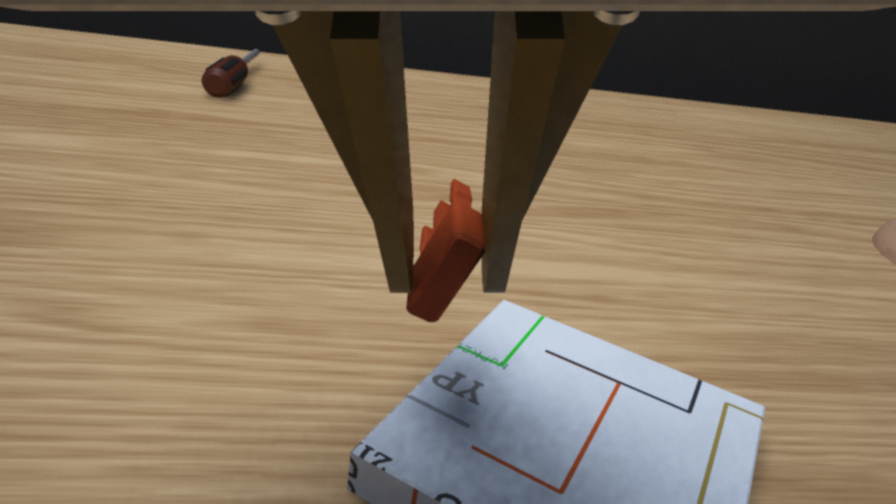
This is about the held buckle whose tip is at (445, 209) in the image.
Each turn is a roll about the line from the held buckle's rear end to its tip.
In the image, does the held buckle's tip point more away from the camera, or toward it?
away
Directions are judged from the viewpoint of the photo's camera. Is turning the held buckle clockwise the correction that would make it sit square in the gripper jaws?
no
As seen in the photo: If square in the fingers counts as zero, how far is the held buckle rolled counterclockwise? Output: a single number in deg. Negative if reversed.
-30
